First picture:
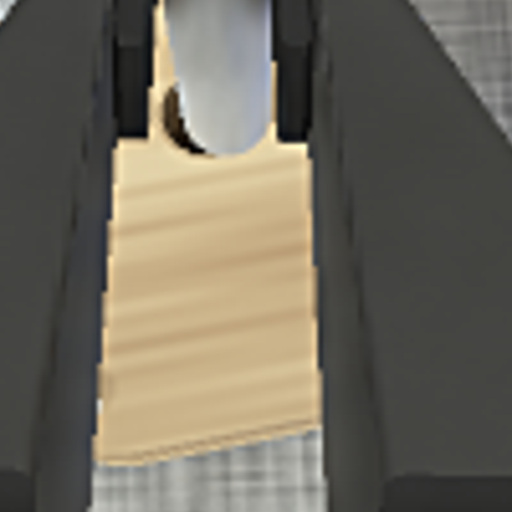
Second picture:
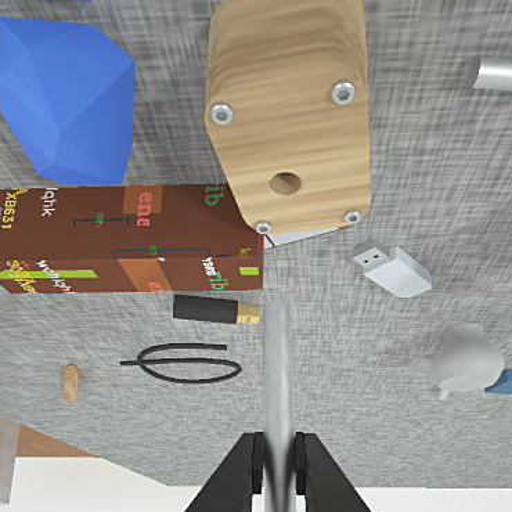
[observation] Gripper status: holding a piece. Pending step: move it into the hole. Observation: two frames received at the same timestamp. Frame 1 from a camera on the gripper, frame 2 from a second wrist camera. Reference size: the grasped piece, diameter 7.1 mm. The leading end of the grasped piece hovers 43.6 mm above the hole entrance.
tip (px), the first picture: (226, 112)
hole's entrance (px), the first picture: (204, 110)
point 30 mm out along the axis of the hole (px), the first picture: (203, 31)
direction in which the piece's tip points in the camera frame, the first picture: [0.03, 0.35, 0.94]
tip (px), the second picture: (276, 307)
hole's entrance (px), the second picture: (285, 186)
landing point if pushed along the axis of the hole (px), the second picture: (278, 156)
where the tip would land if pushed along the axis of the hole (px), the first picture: (222, 211)

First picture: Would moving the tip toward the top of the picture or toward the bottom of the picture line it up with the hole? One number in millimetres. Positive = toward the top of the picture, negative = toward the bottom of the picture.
11

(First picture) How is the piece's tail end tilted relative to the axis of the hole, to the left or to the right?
left

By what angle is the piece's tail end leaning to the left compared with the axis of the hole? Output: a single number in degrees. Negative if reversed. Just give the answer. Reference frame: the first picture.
2

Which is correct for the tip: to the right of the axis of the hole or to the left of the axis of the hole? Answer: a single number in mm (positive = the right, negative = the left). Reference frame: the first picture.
2

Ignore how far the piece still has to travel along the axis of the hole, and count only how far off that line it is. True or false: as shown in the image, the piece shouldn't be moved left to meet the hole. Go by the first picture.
False

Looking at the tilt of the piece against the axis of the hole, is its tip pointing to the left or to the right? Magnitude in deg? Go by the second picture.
2° left

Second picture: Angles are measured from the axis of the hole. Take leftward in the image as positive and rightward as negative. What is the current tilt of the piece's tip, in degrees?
2°
